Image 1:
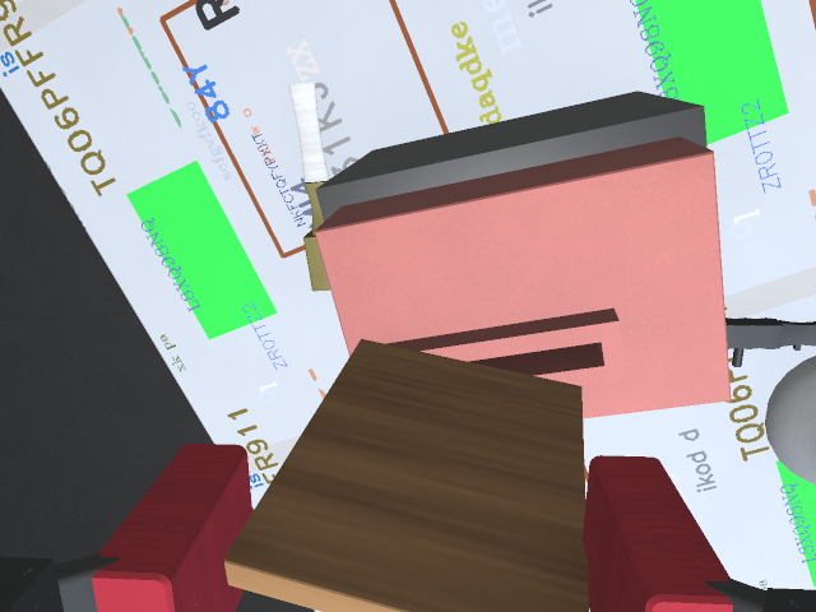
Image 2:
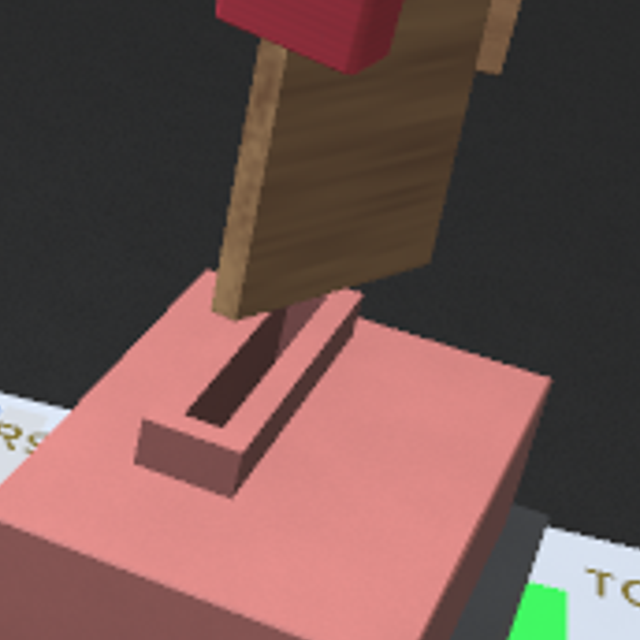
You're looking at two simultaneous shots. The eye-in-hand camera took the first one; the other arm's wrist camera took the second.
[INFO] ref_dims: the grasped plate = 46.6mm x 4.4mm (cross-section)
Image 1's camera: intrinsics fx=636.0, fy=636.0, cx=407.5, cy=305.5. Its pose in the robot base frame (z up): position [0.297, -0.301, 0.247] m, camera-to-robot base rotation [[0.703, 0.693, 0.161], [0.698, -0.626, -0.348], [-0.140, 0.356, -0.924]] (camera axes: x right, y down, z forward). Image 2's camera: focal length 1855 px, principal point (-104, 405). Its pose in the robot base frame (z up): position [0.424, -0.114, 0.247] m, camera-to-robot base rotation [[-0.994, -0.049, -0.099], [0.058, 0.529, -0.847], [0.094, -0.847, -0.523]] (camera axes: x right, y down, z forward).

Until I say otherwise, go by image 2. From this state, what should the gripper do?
Tilt the grasped plate's tail end 6° towards the camera, pivoting on its leading end. Roll it 20° counterclockwise, as seen from its tail end. Shift the grasped plate 7 mm left and 3 mm towards the camera. Then guide it straight in.

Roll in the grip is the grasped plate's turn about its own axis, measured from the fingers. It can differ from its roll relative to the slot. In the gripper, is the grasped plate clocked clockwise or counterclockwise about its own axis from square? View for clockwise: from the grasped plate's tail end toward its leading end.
clockwise

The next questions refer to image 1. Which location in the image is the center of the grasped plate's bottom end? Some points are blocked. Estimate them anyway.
(467, 370)

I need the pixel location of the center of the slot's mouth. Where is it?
(494, 369)

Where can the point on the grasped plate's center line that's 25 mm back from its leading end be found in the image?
(446, 442)

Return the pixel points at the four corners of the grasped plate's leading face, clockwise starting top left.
(361, 338), (581, 385), (576, 403), (359, 355)

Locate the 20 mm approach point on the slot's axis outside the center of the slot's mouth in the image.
(492, 414)

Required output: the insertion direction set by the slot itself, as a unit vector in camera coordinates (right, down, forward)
[0.14, -0.36, 0.92]

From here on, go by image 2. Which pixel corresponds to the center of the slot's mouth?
(260, 351)

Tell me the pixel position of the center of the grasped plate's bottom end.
(325, 286)

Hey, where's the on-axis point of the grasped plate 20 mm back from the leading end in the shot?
(353, 154)

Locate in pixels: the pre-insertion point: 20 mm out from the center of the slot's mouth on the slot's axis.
(288, 229)

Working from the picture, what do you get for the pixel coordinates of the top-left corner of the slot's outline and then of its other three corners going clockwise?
(293, 284), (328, 296), (222, 428), (183, 414)

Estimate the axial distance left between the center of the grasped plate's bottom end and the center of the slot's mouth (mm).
11

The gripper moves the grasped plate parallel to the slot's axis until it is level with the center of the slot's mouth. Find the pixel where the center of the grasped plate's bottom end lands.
(309, 352)

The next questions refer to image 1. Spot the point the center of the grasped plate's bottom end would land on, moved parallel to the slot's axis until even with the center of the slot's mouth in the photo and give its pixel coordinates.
(469, 348)
